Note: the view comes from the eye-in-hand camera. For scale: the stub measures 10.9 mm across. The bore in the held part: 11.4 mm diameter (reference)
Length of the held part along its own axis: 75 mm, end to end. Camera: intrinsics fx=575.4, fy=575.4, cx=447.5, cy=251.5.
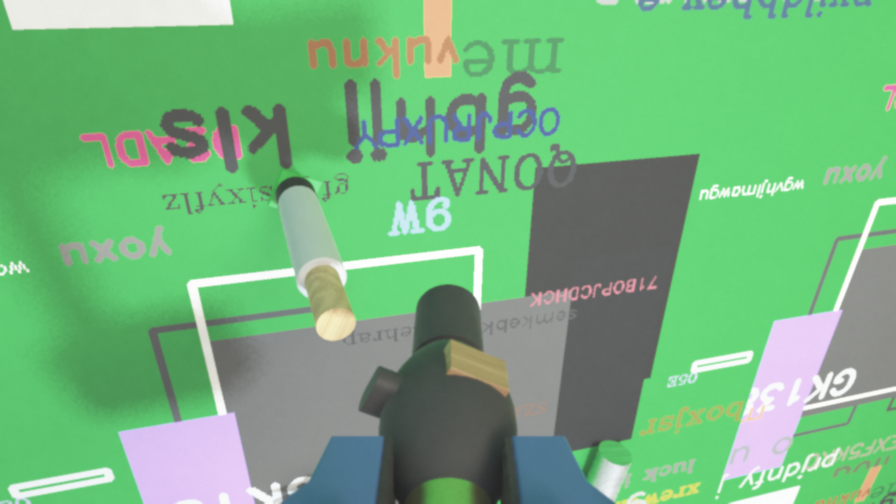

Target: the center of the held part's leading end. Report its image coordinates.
(448, 310)
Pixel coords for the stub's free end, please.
(336, 324)
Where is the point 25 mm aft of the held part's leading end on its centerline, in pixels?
(448, 372)
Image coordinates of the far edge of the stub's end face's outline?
(343, 338)
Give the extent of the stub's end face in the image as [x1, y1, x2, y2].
[316, 308, 355, 340]
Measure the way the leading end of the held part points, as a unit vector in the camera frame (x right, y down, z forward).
[0.00, -0.48, 0.88]
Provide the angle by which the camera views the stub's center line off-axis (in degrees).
38
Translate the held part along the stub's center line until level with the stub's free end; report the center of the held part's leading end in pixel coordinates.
(433, 285)
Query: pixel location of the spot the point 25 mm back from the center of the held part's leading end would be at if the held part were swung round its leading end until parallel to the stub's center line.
(484, 371)
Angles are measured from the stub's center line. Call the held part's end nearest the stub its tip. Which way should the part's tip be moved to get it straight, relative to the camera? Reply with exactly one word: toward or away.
toward
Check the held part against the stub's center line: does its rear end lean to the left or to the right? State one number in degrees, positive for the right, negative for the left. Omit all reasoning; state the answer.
-18
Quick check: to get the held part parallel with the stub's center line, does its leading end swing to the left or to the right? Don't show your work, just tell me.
Left
